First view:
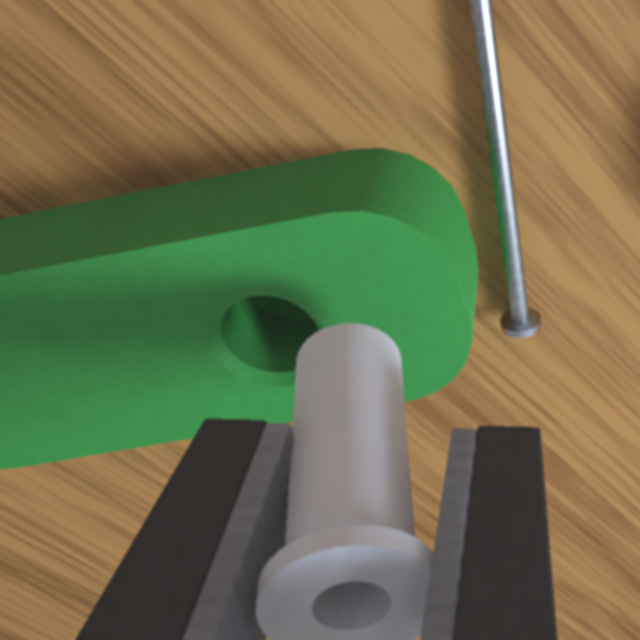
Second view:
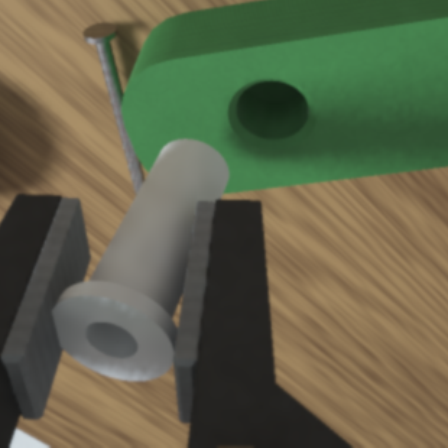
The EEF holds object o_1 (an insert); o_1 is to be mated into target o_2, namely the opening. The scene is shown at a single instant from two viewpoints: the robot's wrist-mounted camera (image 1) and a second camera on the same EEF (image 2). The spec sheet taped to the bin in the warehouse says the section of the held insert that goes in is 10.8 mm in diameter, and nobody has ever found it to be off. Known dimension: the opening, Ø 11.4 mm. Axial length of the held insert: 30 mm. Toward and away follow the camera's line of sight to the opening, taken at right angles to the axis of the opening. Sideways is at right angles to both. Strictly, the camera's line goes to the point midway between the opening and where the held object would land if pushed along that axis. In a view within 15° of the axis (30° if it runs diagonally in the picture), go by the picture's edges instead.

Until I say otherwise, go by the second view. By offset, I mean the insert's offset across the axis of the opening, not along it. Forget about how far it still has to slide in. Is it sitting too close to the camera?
No
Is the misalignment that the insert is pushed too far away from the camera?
Yes
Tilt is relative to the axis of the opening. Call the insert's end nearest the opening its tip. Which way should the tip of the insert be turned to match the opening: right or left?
Left
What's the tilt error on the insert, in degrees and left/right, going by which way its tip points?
9° right
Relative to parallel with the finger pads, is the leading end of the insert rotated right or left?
right
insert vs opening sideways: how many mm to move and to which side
11 mm, right
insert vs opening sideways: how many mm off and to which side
11 mm, left
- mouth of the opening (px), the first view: (268, 341)
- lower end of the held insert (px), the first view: (349, 364)
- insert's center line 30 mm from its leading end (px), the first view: (351, 605)
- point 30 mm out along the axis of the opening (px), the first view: (188, 550)
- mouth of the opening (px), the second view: (272, 115)
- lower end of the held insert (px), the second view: (193, 168)
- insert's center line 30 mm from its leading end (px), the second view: (111, 339)
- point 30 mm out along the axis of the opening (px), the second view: (260, 267)
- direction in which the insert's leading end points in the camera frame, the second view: [0.20, -0.55, 0.81]
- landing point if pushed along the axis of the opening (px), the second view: (201, 132)
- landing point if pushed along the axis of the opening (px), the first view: (361, 315)
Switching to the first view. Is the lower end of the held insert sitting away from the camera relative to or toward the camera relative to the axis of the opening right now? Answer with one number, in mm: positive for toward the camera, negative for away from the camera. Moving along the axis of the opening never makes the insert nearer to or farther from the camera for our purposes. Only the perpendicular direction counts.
8
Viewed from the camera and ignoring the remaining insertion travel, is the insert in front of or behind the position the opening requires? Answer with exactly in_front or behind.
in_front
